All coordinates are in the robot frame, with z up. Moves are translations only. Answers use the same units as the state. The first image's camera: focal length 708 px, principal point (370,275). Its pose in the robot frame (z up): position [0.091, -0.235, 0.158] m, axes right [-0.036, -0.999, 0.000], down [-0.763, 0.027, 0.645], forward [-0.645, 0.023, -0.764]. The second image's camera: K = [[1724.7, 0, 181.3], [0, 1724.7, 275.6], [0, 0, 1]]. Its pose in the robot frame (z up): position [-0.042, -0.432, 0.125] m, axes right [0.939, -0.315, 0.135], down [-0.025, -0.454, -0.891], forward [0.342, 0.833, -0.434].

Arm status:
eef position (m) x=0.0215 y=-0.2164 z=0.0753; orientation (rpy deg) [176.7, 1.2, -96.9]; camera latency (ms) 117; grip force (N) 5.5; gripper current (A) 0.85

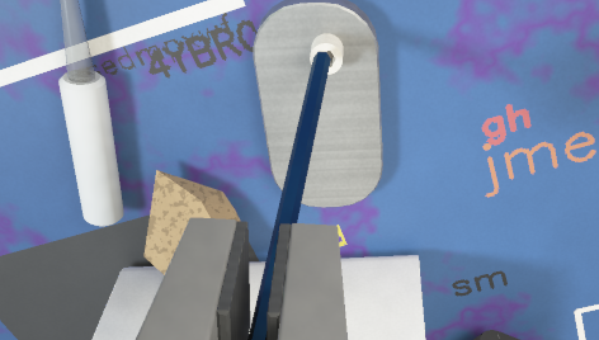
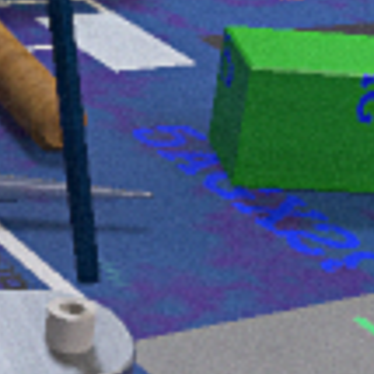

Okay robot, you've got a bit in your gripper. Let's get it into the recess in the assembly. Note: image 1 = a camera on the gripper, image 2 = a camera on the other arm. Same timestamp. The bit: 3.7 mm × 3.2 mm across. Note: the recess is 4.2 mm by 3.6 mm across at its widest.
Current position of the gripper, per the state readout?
x=0.0215 y=-0.2164 z=0.0753
